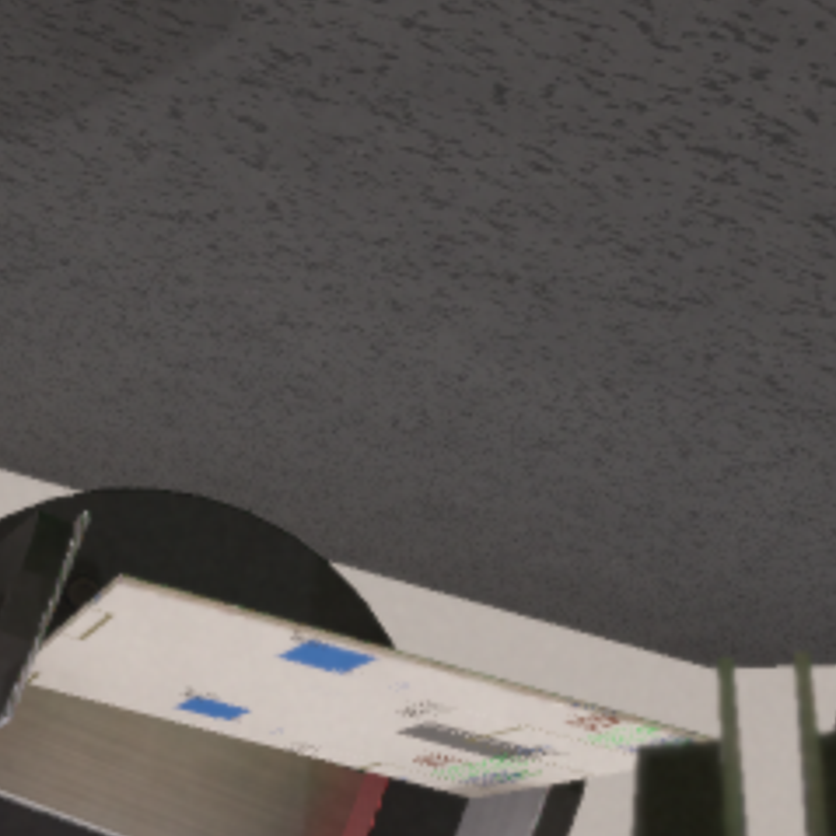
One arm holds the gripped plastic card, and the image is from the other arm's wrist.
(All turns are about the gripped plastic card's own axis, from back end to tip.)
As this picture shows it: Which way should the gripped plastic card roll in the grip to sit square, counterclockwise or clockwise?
Clockwise
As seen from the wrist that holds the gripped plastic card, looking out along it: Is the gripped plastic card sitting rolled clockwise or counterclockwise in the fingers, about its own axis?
Clockwise
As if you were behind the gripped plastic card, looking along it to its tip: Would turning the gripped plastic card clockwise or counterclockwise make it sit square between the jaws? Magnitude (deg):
Counterclockwise, 7 degrees
